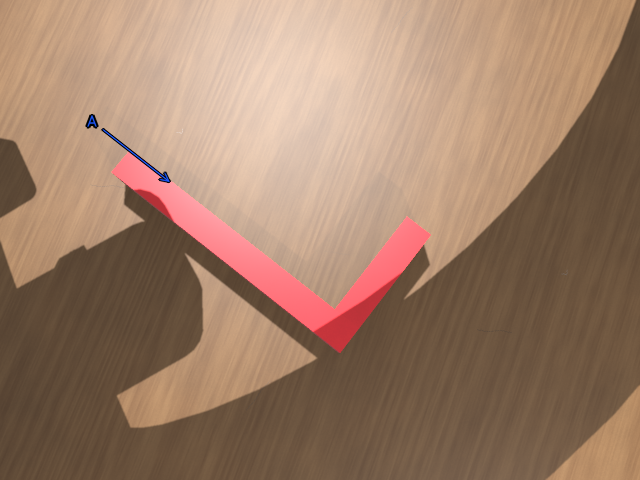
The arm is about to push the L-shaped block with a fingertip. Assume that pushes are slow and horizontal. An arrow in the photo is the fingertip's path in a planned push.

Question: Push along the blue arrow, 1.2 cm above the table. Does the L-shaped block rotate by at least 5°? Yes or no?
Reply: No
